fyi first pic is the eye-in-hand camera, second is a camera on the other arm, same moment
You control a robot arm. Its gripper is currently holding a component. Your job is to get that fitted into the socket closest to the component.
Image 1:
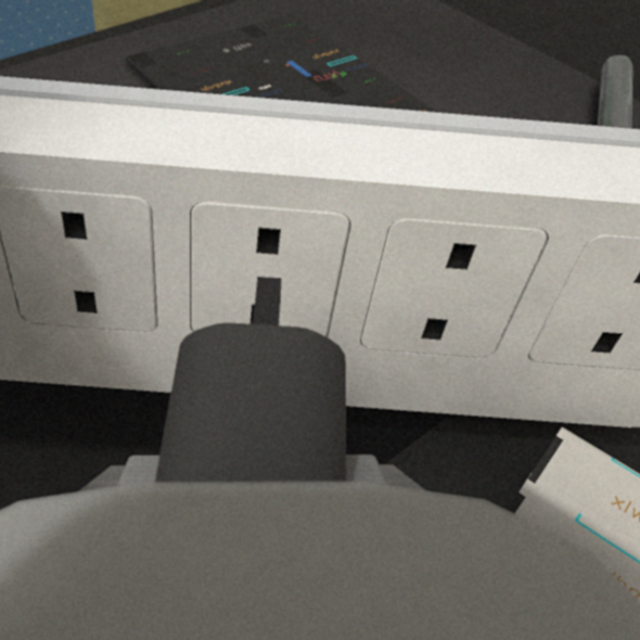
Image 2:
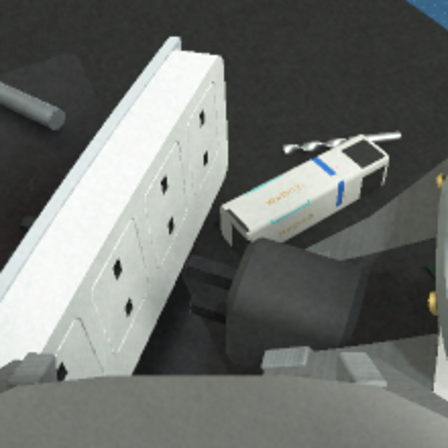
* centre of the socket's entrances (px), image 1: [264, 280]
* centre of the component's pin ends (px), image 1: [268, 328]
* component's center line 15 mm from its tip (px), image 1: [262, 398]
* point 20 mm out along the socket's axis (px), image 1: [260, 351]
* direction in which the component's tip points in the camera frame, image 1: [0.08, -0.78, 0.62]
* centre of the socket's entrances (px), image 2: [123, 289]
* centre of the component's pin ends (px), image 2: [190, 285]
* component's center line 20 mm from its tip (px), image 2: [252, 305]
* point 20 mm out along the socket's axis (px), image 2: [179, 304]
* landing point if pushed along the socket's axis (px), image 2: [118, 266]
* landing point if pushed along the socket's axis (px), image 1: [272, 240]
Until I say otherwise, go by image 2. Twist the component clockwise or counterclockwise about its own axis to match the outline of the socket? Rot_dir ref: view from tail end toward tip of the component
clockwise
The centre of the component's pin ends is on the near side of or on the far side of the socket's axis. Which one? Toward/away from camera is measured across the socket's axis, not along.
near side
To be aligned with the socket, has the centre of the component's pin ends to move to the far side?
yes
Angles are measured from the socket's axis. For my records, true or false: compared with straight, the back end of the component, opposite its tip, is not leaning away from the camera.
False
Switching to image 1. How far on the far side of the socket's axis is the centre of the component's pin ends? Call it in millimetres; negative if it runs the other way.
-11
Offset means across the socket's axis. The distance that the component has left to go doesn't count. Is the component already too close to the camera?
Yes
